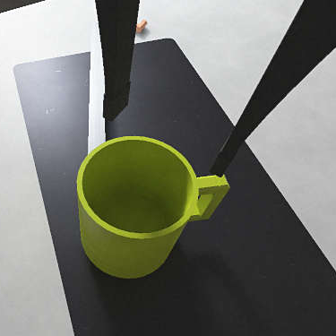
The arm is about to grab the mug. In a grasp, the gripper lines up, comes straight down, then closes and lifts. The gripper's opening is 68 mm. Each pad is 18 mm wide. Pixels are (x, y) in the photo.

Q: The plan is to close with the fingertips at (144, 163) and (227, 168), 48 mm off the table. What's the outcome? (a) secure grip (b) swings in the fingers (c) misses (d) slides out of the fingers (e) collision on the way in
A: e
